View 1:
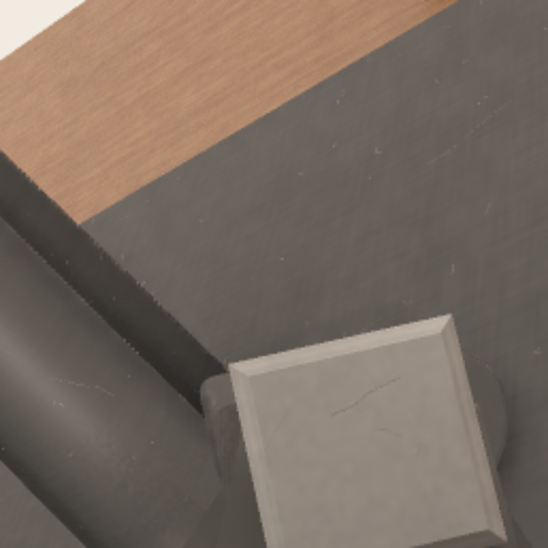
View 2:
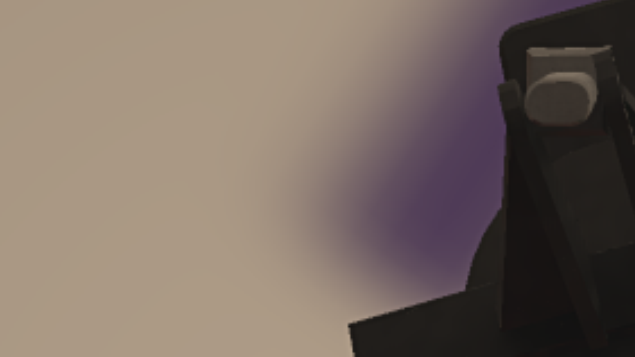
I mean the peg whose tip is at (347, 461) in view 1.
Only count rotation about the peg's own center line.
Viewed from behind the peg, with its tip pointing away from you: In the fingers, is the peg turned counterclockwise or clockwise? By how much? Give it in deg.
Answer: 16 degrees counterclockwise
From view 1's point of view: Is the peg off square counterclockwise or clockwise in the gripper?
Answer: Counterclockwise
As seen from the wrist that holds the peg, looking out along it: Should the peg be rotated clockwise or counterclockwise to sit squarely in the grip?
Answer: Clockwise
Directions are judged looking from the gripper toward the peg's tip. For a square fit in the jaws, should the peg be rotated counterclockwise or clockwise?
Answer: Clockwise
